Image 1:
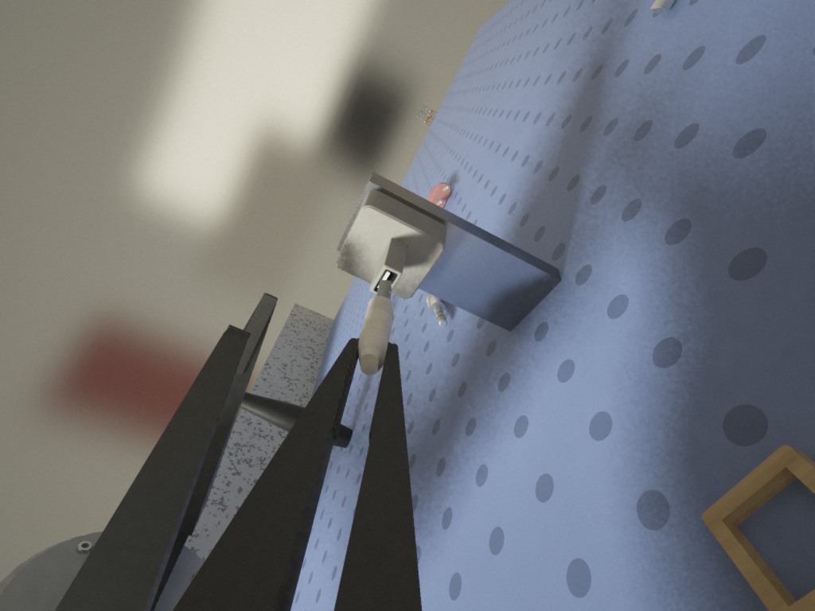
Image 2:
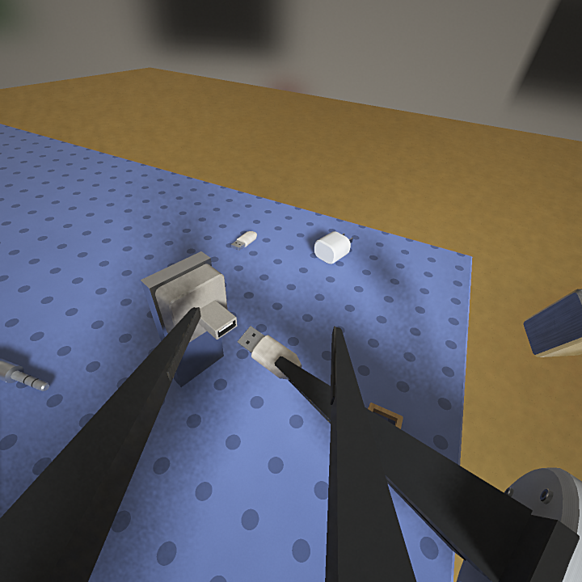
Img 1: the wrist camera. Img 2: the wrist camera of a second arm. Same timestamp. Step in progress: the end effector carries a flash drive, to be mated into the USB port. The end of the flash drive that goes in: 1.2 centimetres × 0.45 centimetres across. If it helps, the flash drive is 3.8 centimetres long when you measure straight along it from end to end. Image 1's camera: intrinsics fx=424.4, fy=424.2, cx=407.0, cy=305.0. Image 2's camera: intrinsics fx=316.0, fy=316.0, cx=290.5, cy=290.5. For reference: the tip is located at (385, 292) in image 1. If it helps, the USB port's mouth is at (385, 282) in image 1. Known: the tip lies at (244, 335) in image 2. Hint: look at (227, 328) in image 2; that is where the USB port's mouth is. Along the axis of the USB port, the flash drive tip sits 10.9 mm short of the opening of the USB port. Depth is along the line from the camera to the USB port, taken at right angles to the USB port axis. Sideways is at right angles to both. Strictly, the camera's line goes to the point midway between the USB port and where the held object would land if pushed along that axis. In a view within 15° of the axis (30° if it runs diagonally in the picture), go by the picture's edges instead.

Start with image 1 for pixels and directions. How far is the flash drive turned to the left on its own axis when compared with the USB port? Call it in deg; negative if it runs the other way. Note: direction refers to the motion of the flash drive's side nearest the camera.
22
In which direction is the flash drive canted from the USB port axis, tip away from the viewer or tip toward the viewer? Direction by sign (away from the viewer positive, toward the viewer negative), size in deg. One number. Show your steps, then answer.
If it were straight, the flash drive would be seen about 41° from end-on
It's seen about 37° from end-on
Its tail end leans 41 - 37 = 4° toward the viewer, so its tip points away from the viewer
So: 4
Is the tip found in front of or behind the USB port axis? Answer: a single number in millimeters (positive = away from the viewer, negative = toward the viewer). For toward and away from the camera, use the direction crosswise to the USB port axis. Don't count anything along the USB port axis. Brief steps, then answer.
Image 1: tip at (385, 292), USB port at (385, 282)
Image 2: tip at (244, 335), USB port at (227, 328)
Let g be the gap along the axis, d the offset away from image 1's camera, and s the offset to the right in image 1
s ≈ 1.0 mm
In image 1 it looks 3.7 mm out along the axis: 0.63 g + 0.78 d = 3.7
In image 2 it looks 10.1 mm out along the axis: 0.84 g - 0.12 d + 0.53 s = 10.1
Solving: g = 10.8 mm, d = -4.0 mm
So: -4.0
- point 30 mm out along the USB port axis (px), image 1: (372, 334)
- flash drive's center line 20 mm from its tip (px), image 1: (377, 326)
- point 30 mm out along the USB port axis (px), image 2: (262, 358)
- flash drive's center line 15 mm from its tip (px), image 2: (264, 348)
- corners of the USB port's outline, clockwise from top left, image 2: (218, 331), (235, 320), (235, 325), (218, 337)
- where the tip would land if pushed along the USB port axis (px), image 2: (232, 324)
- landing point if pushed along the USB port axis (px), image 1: (389, 275)
